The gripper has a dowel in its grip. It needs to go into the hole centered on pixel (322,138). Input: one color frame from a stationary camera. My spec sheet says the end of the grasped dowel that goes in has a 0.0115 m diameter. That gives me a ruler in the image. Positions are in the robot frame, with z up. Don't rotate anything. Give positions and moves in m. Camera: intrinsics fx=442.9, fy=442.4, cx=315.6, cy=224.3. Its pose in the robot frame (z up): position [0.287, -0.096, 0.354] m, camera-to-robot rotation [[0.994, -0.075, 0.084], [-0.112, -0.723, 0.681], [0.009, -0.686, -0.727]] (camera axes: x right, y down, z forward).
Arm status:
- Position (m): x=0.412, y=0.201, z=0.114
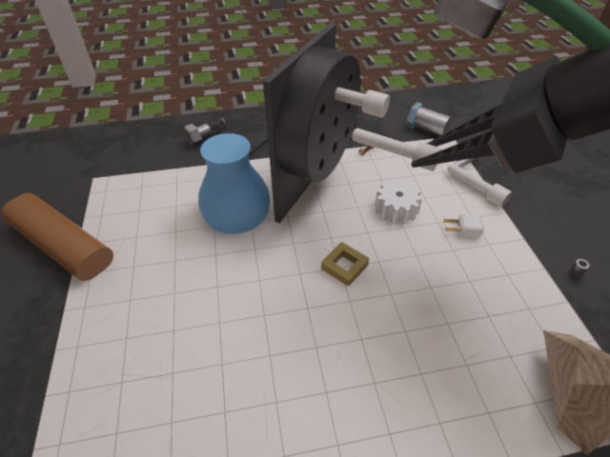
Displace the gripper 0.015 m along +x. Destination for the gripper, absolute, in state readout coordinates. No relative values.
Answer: x=0.427, y=0.201, z=0.114
